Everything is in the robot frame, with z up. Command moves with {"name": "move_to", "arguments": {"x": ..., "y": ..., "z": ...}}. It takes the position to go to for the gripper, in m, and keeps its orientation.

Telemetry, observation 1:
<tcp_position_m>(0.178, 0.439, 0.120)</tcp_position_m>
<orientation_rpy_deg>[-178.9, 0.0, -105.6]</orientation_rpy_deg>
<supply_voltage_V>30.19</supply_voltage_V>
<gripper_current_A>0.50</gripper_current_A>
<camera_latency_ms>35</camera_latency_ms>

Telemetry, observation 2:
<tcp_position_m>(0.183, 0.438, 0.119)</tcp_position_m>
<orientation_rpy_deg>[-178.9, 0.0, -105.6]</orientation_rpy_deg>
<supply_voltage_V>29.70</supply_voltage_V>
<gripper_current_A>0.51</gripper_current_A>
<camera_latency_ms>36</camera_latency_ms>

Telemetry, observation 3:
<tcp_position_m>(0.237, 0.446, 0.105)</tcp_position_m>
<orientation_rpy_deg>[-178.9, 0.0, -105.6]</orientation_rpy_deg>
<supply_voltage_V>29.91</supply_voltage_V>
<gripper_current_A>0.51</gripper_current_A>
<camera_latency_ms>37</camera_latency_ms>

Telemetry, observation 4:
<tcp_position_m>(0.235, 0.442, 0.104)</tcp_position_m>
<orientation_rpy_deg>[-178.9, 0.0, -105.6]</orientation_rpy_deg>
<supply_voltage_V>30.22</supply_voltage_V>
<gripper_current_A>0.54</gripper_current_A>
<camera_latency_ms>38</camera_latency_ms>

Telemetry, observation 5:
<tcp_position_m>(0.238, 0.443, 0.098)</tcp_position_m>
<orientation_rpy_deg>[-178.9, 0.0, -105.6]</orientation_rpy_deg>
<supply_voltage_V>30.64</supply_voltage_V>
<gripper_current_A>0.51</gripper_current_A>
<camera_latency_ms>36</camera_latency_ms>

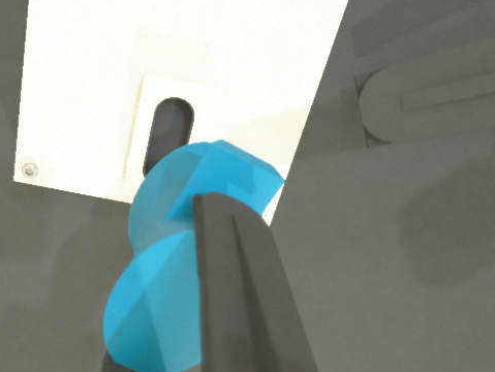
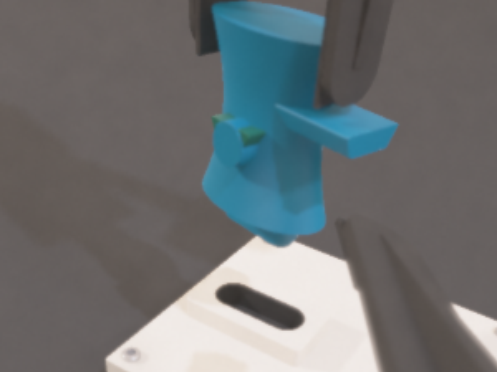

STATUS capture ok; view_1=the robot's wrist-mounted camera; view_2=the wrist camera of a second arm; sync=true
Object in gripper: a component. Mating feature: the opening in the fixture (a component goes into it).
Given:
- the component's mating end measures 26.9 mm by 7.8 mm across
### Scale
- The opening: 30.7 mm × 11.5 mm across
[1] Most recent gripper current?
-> 0.51 A
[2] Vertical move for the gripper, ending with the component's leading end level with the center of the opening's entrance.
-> {"name": "move_to", "arguments": {"x": 0.238, "y": 0.443, "z": 0.066}}
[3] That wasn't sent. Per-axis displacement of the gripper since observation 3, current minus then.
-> (0.001, -0.003, -0.007)
